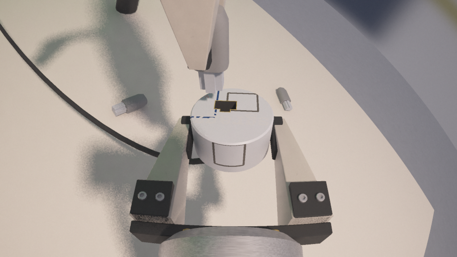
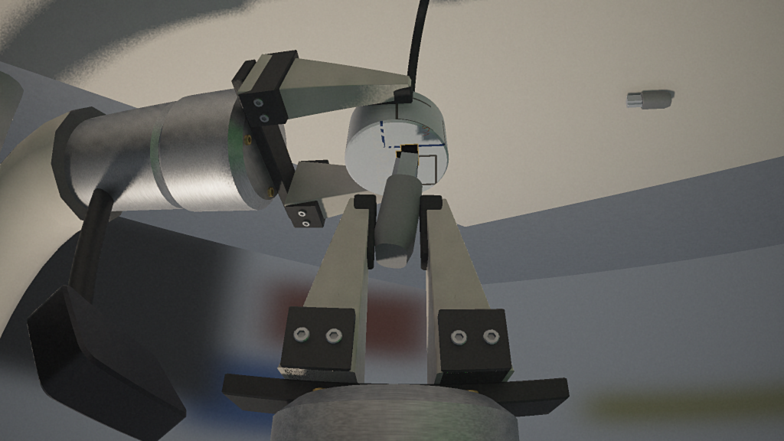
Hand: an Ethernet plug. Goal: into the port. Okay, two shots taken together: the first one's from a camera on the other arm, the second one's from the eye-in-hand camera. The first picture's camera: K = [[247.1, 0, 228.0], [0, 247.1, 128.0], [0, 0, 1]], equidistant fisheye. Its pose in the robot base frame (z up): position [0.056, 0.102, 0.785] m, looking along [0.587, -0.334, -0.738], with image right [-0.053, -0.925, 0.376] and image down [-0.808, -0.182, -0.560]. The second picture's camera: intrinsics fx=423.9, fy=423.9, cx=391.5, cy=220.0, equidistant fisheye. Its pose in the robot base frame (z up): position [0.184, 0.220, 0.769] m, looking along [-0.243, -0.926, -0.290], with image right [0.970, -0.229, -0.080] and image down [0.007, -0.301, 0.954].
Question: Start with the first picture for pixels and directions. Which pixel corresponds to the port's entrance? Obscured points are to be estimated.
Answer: (225, 105)
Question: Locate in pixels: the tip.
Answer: (212, 86)
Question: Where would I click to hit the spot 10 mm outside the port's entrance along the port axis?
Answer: (225, 90)
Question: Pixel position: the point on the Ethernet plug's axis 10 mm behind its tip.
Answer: (211, 71)
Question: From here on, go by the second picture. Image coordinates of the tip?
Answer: (409, 163)
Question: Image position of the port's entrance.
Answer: (409, 155)
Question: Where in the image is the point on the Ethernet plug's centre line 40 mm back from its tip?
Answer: (393, 244)
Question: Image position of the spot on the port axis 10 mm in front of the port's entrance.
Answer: (410, 171)
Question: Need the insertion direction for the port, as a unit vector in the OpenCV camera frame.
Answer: [0.02, -0.77, 0.64]
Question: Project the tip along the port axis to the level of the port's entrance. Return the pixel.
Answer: (409, 142)
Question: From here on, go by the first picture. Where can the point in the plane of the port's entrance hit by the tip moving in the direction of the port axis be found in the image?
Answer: (213, 104)
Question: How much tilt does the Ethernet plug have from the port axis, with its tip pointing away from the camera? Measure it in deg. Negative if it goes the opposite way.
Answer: 8
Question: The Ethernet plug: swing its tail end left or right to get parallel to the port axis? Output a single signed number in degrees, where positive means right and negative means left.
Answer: 1
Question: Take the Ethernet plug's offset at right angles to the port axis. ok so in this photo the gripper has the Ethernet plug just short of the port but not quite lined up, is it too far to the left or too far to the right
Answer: too far to the left
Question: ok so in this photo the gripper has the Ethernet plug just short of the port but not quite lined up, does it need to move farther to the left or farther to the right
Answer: farther to the right
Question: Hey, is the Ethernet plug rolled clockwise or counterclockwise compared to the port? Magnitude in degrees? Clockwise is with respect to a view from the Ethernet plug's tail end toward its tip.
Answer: Clockwise, 4°
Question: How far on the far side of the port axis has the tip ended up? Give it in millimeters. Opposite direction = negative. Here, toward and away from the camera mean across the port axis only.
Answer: 0.8
